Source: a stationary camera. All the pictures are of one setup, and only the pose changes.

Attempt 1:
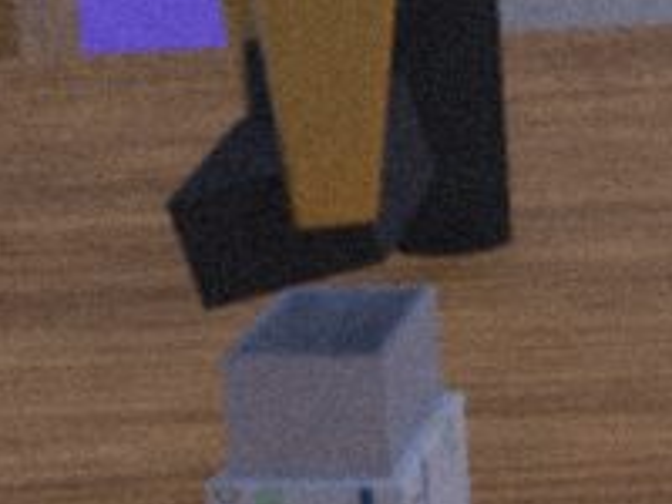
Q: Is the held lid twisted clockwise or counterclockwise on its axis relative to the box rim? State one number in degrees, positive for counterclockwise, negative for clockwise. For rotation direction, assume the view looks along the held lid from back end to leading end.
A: 1
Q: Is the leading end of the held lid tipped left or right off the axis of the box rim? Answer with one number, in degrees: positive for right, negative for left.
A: 15
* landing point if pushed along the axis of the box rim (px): [332, 331]
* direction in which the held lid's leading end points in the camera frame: [0.30, 0.93, 0.19]
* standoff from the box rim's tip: 19 mm

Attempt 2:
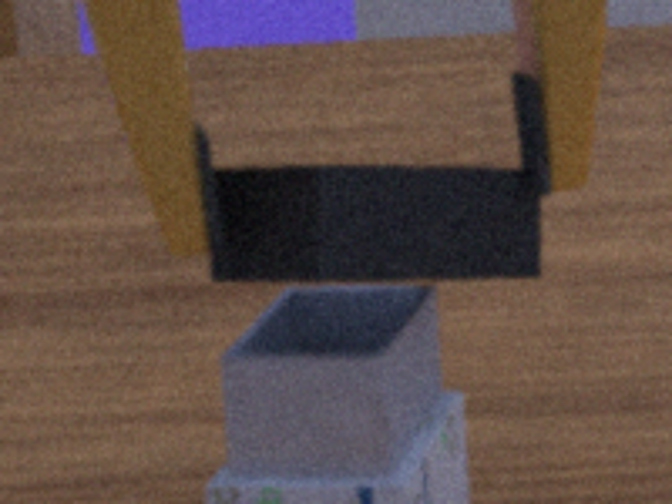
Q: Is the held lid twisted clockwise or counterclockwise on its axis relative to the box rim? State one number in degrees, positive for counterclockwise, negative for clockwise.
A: -39
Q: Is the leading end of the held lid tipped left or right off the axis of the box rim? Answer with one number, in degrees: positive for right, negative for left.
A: -4
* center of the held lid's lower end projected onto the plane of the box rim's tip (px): [379, 321]
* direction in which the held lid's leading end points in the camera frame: [0.01, 1.00, -0.10]
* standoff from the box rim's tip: 9 mm

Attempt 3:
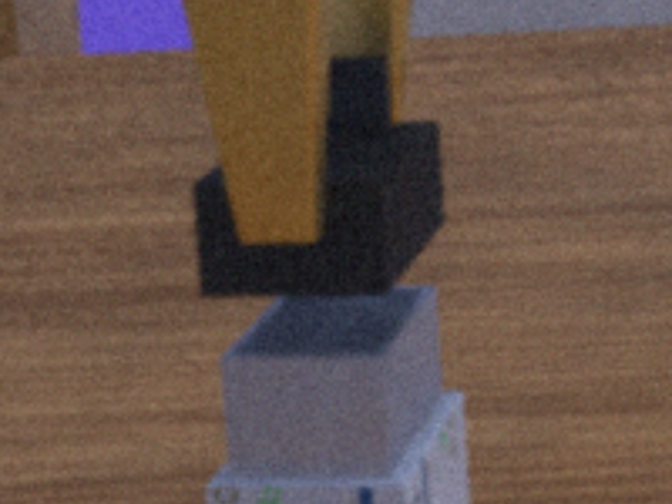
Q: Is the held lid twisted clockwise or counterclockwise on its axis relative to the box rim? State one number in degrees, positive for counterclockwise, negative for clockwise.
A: 0
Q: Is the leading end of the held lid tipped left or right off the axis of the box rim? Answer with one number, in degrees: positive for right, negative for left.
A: 0
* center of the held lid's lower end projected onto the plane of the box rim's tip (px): [332, 319]
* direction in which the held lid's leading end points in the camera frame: [0.05, 0.99, 0.15]
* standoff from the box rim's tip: 12 mm

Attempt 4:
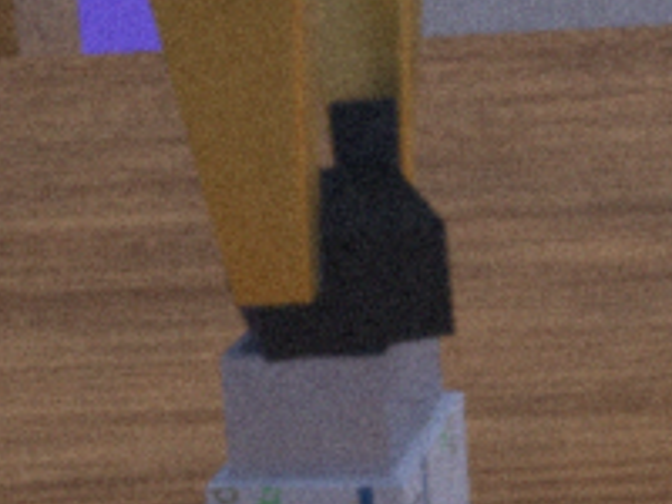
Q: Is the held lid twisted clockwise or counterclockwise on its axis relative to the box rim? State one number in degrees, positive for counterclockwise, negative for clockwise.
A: 24
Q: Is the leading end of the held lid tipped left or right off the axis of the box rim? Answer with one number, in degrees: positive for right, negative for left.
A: 2
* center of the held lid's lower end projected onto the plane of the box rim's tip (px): [337, 326]
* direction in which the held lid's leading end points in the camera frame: [0.08, 0.98, 0.18]
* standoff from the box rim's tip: 3 mm

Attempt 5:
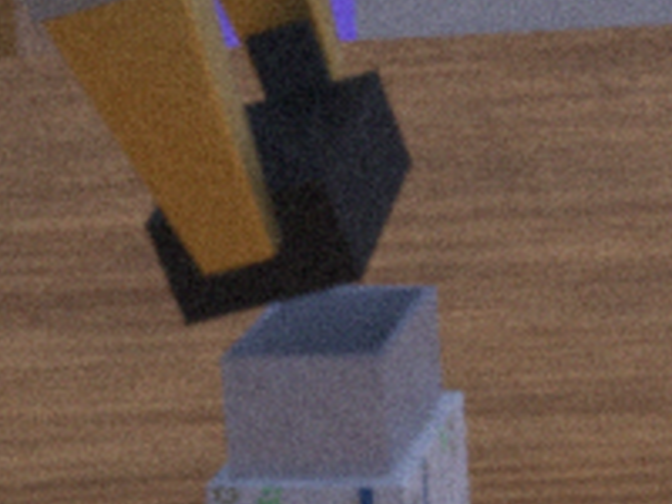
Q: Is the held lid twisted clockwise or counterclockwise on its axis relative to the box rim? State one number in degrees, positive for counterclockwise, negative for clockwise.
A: 0
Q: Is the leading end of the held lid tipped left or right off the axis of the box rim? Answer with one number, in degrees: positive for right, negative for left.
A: 16
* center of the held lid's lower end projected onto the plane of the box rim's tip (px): [309, 321]
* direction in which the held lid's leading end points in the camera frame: [0.31, 0.90, 0.29]
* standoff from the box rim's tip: 16 mm

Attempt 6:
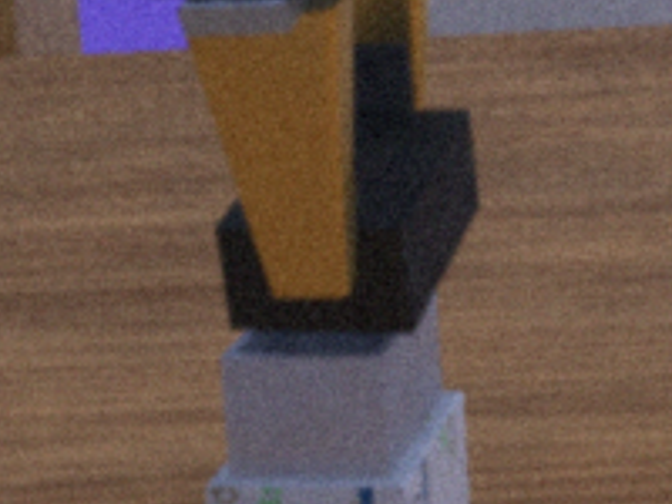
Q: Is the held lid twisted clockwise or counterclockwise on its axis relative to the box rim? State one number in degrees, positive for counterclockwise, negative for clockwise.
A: -3
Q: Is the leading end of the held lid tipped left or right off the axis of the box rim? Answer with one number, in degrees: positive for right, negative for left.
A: 3
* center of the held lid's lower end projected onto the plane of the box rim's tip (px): [364, 320]
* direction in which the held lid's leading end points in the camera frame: [0.09, 0.93, 0.35]
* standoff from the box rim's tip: 11 mm

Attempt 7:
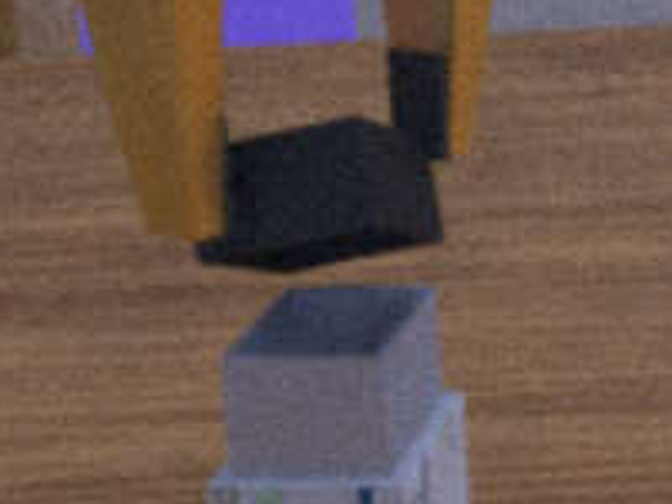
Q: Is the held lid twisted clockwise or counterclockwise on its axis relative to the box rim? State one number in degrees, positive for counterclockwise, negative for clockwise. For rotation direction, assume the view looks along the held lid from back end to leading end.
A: -1
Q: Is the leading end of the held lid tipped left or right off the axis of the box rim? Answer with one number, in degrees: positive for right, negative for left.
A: 6
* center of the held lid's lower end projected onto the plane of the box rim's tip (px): [331, 308]
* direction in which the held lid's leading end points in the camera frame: [0.19, 0.97, -0.18]
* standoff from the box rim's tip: 12 mm

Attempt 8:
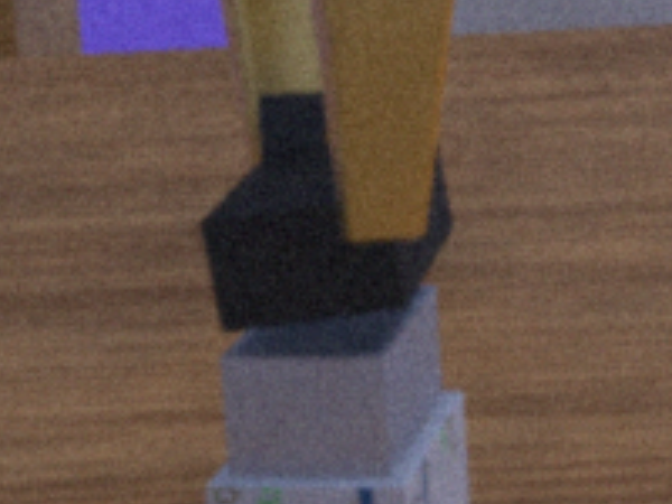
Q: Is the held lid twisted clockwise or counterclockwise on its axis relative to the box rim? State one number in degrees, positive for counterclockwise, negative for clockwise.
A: 2
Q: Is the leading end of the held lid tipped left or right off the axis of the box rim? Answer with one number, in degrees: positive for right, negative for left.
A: 7
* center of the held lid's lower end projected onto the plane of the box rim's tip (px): [346, 318]
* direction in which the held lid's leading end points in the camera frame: [0.18, 0.97, 0.16]
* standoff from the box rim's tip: 8 mm
